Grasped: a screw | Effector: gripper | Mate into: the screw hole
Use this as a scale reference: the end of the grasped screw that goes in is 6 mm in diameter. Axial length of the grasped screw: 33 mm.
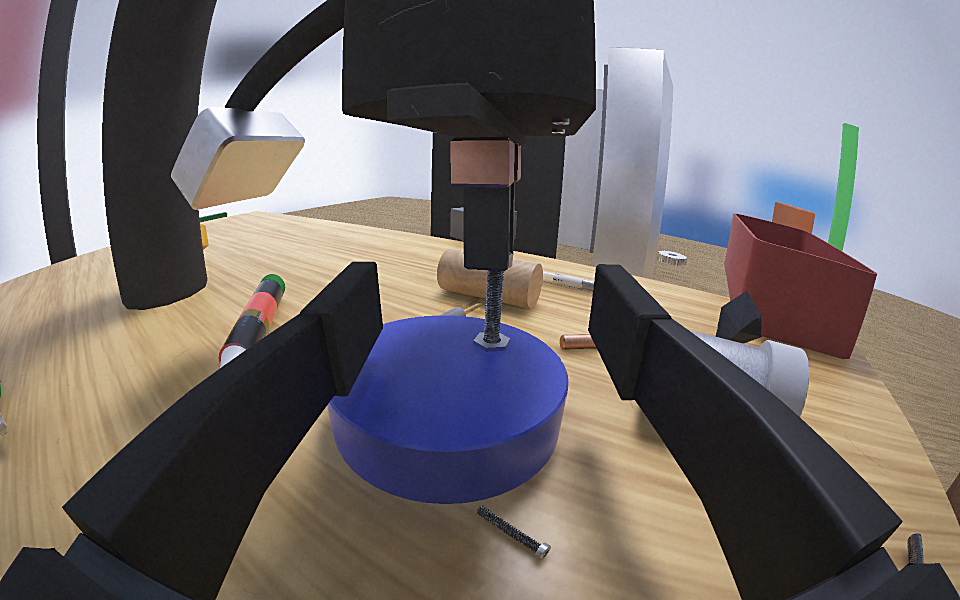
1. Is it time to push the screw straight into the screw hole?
Yes. It's lined up and straight, so push it straight in.

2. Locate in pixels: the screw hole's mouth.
(492, 339)

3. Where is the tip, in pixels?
(491, 337)

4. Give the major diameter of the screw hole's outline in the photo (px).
18 px

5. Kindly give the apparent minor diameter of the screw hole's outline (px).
8 px

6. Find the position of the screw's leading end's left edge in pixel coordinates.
(483, 336)

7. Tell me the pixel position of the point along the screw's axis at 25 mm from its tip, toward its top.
(495, 273)

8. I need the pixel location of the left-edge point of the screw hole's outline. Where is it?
(483, 338)

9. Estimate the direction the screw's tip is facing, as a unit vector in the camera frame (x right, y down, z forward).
[-0.04, 0.93, 0.36]

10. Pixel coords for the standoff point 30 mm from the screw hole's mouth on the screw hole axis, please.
(496, 262)

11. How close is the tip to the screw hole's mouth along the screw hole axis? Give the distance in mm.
1.1 mm

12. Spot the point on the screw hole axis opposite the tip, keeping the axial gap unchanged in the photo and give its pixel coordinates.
(492, 336)

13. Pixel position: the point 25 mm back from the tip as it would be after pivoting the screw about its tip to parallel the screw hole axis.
(495, 273)

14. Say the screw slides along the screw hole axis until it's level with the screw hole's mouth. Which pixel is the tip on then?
(491, 339)
